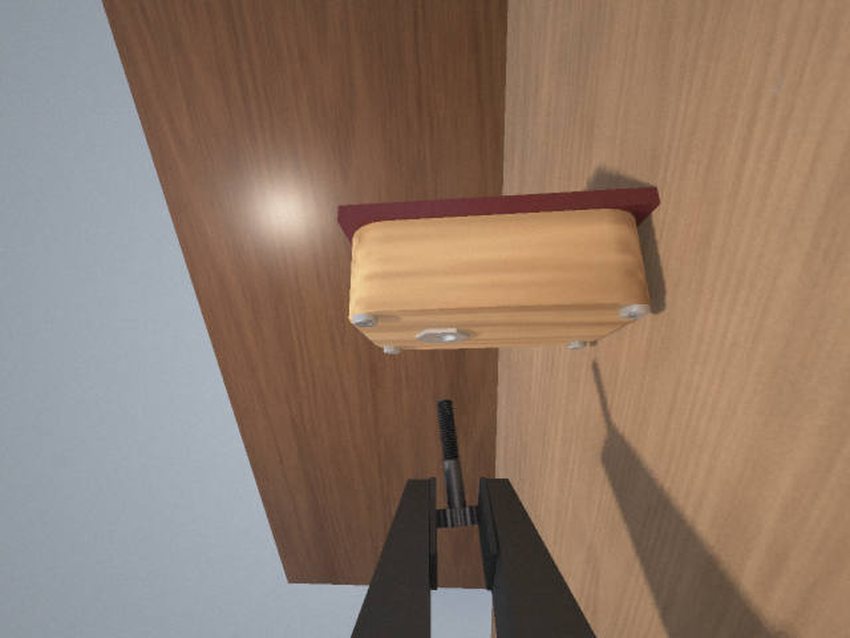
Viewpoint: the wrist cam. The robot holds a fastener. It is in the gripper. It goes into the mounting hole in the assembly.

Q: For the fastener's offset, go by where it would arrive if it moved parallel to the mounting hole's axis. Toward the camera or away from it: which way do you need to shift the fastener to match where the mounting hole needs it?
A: Toward
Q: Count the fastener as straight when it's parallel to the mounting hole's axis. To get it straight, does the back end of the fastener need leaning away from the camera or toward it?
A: Away from the camera
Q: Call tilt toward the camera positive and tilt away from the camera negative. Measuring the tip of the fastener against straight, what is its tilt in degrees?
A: -12°
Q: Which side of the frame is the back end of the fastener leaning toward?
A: Right
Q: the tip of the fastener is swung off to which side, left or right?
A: left
